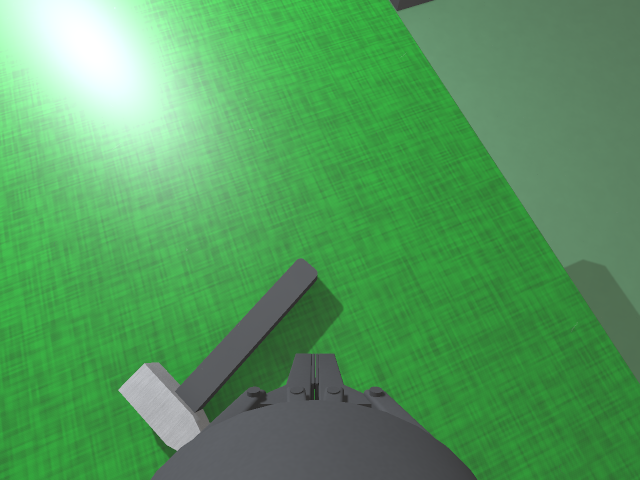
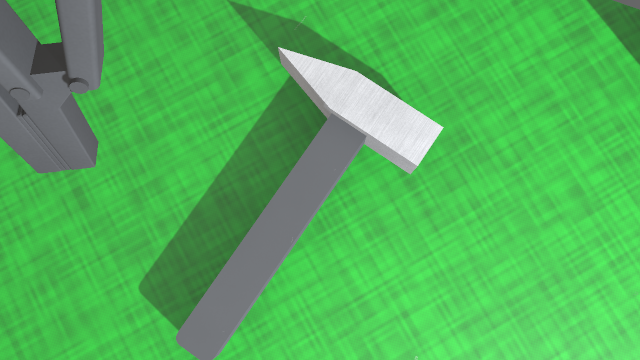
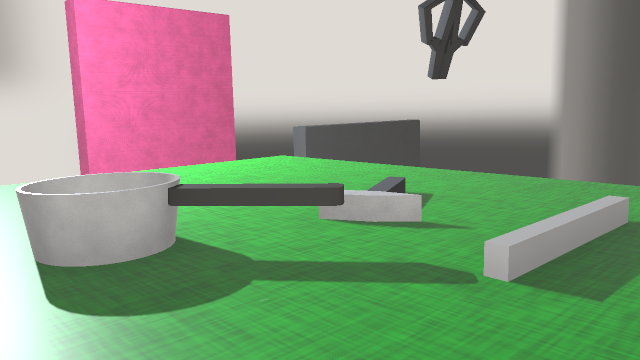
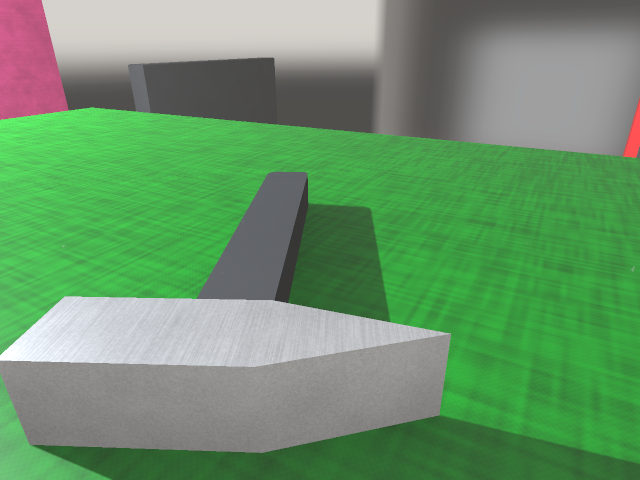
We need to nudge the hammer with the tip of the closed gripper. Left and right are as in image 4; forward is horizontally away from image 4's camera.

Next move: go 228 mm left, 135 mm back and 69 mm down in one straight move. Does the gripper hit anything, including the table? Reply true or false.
false
